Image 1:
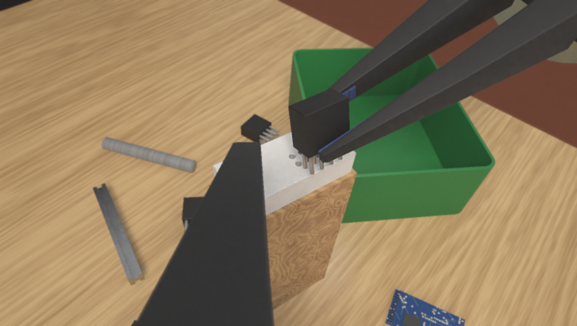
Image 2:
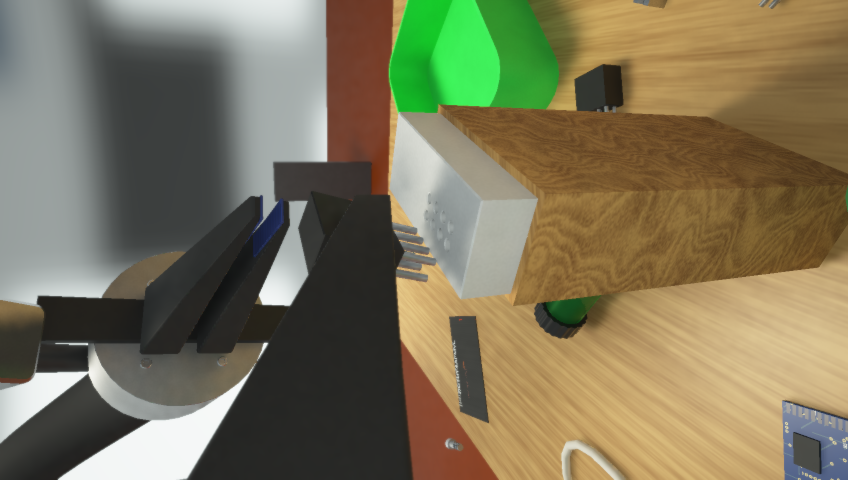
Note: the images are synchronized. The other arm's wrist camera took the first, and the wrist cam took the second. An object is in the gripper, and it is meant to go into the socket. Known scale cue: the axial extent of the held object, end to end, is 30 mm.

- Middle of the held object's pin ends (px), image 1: (323, 163)
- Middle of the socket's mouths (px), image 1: (309, 153)
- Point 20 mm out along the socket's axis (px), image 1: (314, 121)
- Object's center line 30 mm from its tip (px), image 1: (318, 101)
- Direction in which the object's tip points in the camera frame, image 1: [0.11, 0.80, 0.59]
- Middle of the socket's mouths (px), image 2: (437, 221)
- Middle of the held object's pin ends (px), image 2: (420, 253)
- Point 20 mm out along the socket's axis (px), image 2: (361, 224)
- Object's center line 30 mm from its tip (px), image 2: (310, 231)
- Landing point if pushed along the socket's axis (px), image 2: (431, 253)
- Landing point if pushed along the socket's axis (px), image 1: (322, 167)
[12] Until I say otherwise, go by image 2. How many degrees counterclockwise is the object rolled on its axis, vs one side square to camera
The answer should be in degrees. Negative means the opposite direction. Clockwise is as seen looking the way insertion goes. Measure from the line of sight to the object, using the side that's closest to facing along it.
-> -28.0
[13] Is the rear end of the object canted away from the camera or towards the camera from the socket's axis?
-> Towards
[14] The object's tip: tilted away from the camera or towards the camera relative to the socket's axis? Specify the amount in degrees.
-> Away, 7.8 deg
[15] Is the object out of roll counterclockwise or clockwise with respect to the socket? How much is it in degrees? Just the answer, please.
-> 0.0 deg
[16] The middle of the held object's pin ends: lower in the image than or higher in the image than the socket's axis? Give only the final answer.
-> Lower
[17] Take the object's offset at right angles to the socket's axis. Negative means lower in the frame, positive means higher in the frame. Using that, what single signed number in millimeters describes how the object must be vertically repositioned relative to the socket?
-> +8.3 mm
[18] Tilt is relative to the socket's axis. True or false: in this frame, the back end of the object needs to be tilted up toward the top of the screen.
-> False
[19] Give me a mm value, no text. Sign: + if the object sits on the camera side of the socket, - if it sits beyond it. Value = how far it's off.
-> -5.3
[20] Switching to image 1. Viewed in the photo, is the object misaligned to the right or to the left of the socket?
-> Right
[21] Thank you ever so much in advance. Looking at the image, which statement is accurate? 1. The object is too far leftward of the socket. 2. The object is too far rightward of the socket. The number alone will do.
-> 2
